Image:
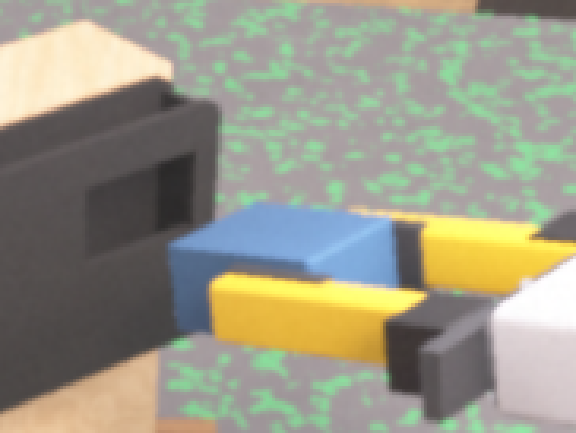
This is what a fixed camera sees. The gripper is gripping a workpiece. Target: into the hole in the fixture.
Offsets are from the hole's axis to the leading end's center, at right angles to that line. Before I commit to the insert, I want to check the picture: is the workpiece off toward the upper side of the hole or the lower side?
It's off toward the lower side in the picture.
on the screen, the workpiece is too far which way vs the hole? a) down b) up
a
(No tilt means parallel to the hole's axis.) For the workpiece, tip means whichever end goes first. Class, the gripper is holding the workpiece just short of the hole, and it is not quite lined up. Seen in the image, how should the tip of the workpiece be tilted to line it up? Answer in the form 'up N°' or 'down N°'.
up 18°
